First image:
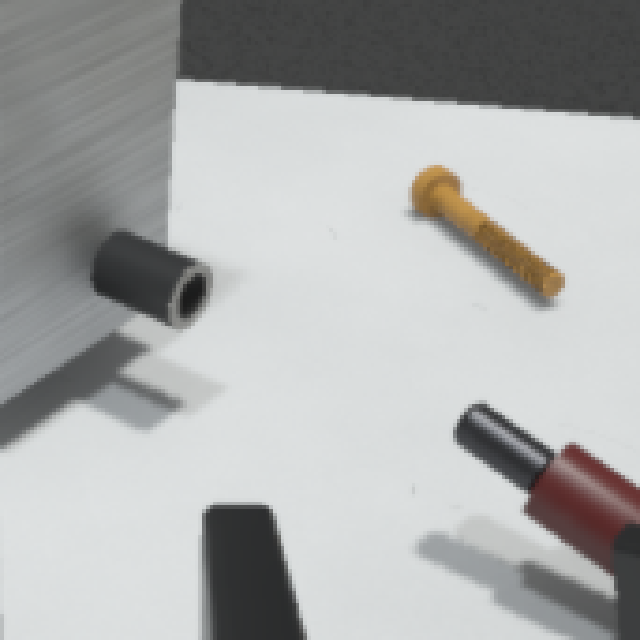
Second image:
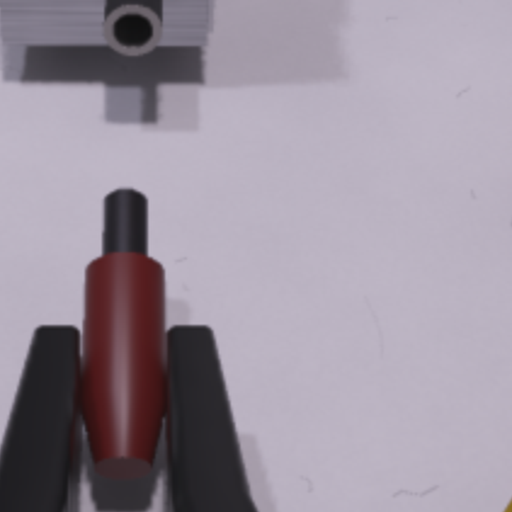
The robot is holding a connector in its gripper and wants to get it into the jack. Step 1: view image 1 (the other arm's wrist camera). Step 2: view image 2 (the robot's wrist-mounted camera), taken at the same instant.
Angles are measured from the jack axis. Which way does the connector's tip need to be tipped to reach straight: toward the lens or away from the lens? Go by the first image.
Away from the lens, by 10°.

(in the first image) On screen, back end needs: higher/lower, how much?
Higher, 12°

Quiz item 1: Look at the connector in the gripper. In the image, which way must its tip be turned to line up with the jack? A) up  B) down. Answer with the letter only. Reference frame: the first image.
B

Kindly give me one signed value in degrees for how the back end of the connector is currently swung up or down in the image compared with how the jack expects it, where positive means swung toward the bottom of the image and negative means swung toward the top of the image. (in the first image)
+12°
